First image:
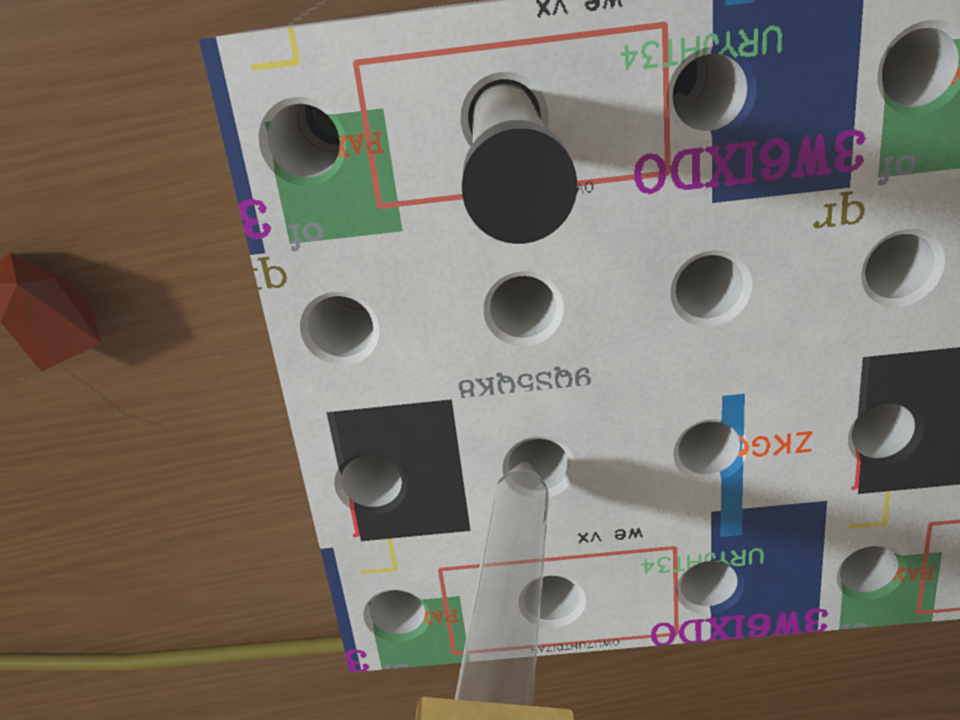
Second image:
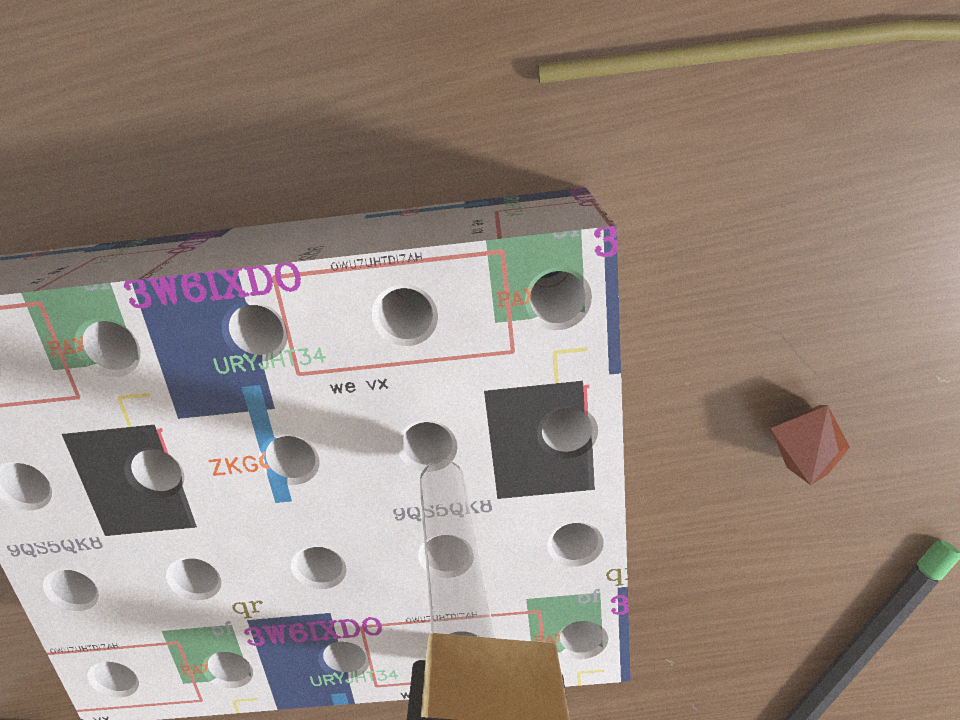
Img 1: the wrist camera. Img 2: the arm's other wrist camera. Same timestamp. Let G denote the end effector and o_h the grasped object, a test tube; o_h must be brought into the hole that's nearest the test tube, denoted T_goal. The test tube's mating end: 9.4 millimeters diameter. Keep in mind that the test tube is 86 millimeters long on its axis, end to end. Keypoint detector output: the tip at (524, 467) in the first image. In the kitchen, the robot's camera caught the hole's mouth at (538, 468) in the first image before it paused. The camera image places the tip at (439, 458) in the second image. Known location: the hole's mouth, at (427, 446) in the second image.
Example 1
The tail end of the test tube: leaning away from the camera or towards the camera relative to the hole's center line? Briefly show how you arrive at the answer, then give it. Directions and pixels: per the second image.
If it were straight, the test tube would be seen about 33° from end-on
It's seen about 32° from end-on
Its tail end leans 33 - 32 = 1° towards the camera, so its tip points away from the camera
Answer: towards
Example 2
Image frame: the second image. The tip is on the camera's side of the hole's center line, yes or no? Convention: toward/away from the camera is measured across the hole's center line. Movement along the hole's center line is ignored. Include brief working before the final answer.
The second image: tip at (439, 458), hole at (427, 446)
The first image: tip at (524, 467), hole at (538, 468)
Let g be the gap along the axis, d the offset away from the second image's camera, and s the offset to the right in the second image
s ≈ 2.9 mm
In the second image it looks 2.2 mm out along the axis: 0.54 g + 0.84 d - 0.02 s = 2.2
In the first image it looks -0.4 mm out along the axis: 0.53 g - 0.82 d - 0.22 s = -0.4
Solving: g = 2.3 mm, d = 1.2 mm
Answer: no
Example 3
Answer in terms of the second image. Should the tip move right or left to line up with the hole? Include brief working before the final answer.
Tip at (439, 458), hole at (427, 446)
Gap along the axis ≈ 2.3 mm
Pushed straight in, it lands at (439, 452)
Its miss has a component of 13.0 px right
Scale that way ≈ 4.54 px/mm
Offset = 13.0 / 4.54 = 2.9 mm
Answer: left
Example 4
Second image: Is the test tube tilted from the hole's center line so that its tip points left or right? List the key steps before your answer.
Tip at (439, 458)
30 mm back along its center line: (451, 548)
If it were straight, that would be at (430, 552)
The difference has a component of 20.6 px right
At about 5.65 px/mm, that's 20.6 / 5.65 = 3.6 mm
Its tail end leans asin(3.6 / 30) = 7° that way, so its tip points left
Answer: left
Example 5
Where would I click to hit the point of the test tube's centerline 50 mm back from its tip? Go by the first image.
(495, 689)
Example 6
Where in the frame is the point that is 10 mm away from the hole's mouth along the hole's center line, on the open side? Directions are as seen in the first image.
(543, 499)
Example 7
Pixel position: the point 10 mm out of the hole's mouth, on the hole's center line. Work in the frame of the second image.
(423, 472)
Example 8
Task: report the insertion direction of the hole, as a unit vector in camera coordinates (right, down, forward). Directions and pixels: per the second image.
[0.00, -0.41, 0.91]
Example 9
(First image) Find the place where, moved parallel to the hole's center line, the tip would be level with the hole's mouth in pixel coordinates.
(524, 460)
